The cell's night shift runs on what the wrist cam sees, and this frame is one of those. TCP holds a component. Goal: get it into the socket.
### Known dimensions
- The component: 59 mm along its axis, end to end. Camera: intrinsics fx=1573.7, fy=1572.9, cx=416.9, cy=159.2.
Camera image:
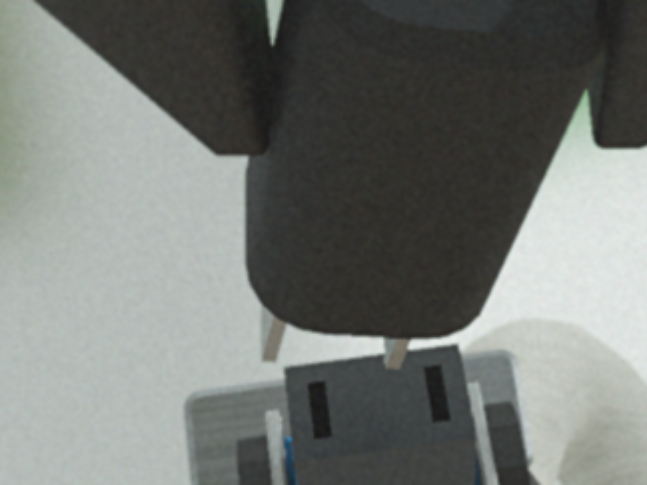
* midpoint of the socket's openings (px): (378, 401)
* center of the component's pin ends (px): (329, 340)
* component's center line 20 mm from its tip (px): (366, 229)
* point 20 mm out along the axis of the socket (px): (372, 307)
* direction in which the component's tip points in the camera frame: [-0.21, 0.60, 0.77]
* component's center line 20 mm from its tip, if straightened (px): (317, 235)
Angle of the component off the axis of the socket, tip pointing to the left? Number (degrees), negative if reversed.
13
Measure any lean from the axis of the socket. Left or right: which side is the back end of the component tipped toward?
Right
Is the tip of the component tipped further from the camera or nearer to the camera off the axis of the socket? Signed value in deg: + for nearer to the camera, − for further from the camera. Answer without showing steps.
1
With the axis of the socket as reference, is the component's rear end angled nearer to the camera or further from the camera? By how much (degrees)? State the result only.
further, 1°
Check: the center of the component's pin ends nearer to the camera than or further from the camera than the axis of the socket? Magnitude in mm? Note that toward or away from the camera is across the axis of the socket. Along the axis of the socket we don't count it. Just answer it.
further, 2.2 mm
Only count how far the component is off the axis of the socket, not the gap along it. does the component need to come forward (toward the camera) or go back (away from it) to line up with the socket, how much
forward, 2.2 mm
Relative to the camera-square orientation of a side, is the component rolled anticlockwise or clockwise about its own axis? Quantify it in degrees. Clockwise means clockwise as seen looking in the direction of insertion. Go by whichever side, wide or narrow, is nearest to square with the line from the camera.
anticlockwise, 18°
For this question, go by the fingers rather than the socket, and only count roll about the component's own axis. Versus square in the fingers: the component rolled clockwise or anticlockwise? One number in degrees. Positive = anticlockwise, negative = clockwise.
3
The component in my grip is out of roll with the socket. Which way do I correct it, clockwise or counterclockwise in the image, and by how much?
Counterclockwise, by 5°.
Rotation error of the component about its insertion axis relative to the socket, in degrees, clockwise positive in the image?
+5
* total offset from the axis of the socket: 5.1 mm
